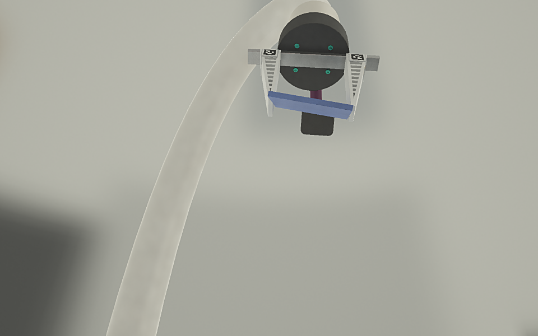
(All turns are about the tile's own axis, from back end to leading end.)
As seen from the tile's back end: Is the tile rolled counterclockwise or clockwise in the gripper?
counterclockwise
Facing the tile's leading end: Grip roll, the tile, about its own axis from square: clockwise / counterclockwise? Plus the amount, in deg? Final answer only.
7° clockwise
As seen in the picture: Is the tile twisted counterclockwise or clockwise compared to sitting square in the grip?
clockwise
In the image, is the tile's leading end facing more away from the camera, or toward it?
toward
